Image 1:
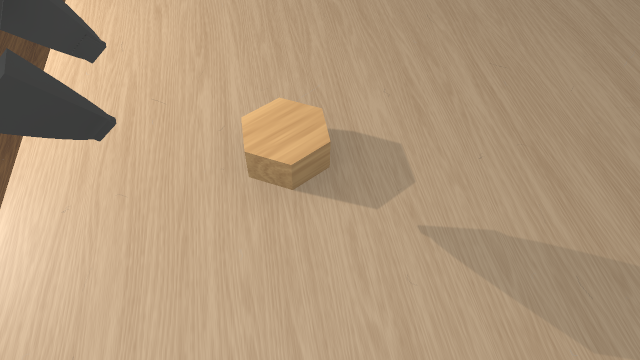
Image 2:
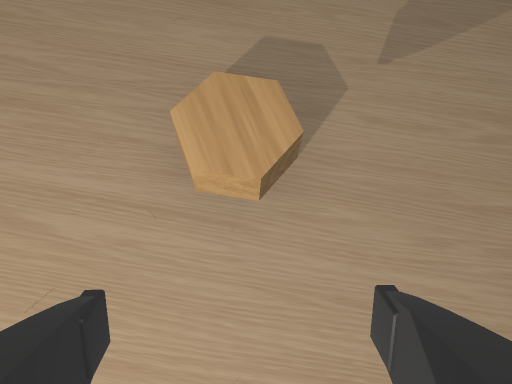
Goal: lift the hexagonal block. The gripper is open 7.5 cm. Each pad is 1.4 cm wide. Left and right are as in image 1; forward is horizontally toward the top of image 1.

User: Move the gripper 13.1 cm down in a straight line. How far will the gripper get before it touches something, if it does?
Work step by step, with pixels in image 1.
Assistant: Path of the gripper's tip: (103, 88) to (155, 207)
Height above the table: 11.0 cm to -2.1 cm
After 10.6 cm, a finger hits the table at (147, 231).
Answer: About 10.6 cm
